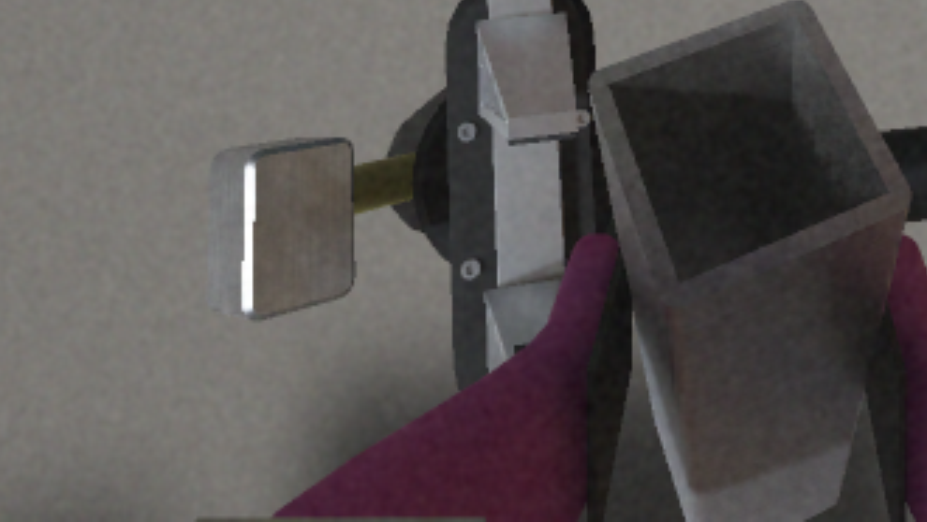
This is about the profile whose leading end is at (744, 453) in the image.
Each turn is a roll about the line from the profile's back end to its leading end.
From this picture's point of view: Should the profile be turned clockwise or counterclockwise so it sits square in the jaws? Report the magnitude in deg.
clockwise, 23 degrees
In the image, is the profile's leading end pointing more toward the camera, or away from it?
away
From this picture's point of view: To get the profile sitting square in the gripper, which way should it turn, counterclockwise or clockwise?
clockwise
